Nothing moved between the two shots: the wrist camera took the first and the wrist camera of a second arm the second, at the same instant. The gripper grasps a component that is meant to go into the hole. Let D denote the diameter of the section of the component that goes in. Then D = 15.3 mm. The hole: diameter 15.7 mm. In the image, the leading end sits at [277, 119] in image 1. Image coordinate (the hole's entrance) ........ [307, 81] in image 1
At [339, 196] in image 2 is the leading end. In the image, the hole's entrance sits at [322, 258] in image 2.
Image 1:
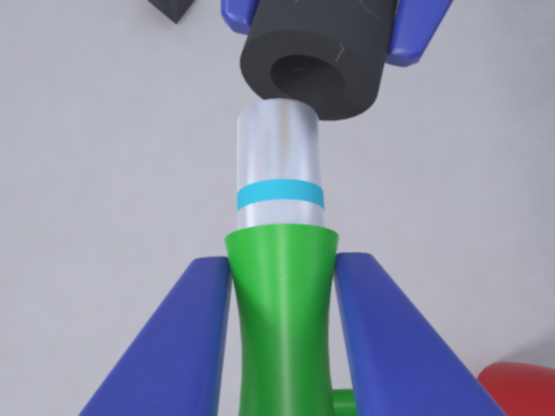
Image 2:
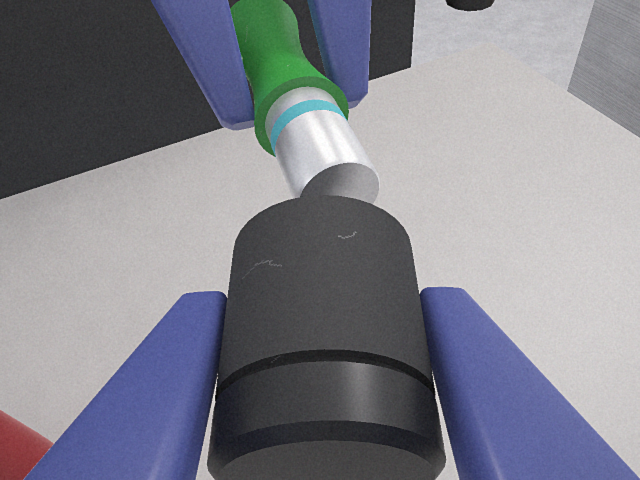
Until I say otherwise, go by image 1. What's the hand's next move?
Swing the component's tail end 16° left, pivoting on its leading end. Shift the component 3 mm right and 2 mm to the far side. Then push it straight in.
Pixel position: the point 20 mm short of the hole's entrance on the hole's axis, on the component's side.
[282, 167]
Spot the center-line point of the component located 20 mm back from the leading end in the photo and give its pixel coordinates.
[281, 220]
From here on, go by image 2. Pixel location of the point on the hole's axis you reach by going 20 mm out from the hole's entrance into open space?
[321, 174]
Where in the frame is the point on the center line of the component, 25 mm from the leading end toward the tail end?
[300, 117]
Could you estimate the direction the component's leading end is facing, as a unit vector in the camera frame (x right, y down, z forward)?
[0.30, 0.68, -0.67]
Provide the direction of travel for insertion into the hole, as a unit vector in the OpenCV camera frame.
[0.01, 0.74, -0.67]
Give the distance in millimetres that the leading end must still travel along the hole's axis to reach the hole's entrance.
12 mm
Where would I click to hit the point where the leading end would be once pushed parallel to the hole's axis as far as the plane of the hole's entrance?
[342, 248]
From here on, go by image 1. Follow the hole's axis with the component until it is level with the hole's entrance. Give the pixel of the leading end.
[292, 70]
